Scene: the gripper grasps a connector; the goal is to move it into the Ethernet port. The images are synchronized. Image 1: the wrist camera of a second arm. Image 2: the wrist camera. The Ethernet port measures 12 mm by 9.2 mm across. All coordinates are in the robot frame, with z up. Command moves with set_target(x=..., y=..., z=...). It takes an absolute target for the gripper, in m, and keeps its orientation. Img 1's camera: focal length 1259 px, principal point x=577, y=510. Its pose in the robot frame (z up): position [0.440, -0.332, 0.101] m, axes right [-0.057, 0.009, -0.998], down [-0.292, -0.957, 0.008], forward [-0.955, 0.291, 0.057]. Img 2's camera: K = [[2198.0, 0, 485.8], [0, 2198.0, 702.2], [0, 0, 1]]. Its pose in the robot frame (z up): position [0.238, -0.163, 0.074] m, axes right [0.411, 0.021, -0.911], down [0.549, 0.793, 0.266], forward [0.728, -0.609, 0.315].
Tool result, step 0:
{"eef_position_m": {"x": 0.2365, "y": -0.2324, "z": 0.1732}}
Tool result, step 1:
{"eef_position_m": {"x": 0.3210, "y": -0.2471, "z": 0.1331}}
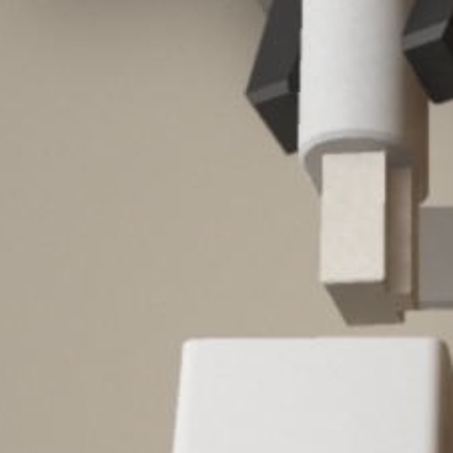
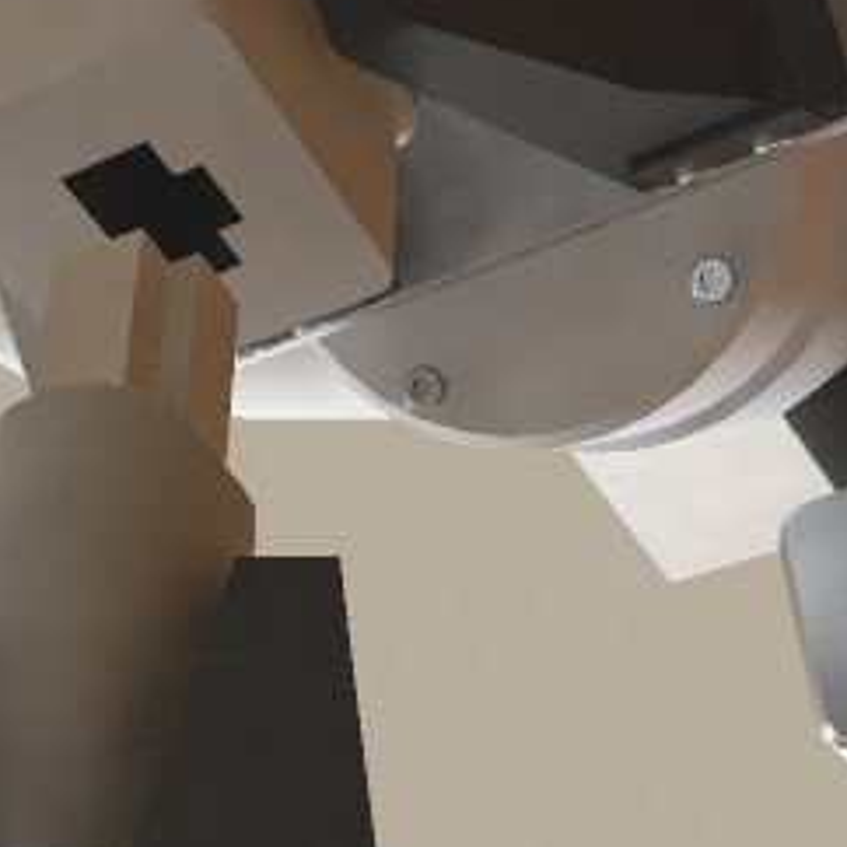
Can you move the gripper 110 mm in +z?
set_target(x=0.3210, y=-0.2471, z=0.2431)

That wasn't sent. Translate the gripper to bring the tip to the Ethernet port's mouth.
set_target(x=0.3230, y=-0.2579, z=0.1347)
